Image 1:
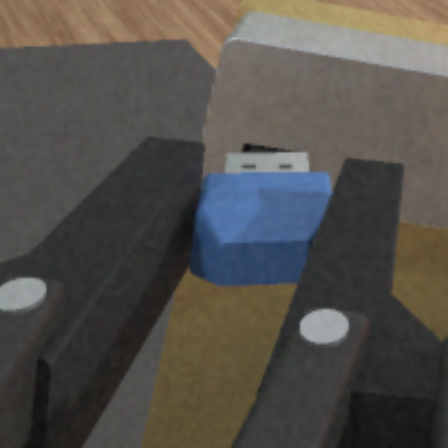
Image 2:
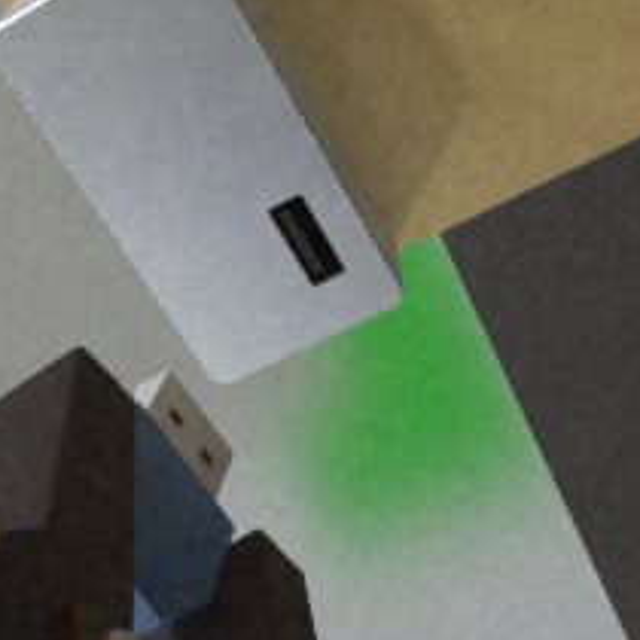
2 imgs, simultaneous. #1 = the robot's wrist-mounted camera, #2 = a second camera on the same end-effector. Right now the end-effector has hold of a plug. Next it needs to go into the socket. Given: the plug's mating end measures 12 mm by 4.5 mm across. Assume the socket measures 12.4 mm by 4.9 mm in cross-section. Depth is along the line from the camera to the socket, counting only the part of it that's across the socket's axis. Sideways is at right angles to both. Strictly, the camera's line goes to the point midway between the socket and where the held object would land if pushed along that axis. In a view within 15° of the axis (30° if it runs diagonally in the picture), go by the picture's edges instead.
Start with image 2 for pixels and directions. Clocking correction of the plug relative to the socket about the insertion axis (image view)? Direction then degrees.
CW 6 deg

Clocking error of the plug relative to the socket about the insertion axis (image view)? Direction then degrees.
CCW 6 deg

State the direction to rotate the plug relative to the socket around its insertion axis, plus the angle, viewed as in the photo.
clockwise, 6°

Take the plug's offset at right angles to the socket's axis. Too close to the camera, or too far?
Too far.

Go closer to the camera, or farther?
Closer.

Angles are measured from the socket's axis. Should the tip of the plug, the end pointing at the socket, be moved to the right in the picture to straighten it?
No

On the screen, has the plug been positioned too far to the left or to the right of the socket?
It has been positioned too far to the left.

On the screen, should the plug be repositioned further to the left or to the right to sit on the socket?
It should be repositioned further to the right.

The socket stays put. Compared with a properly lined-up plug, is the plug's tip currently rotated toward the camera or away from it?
The tip is rotated 3° away from the camera.
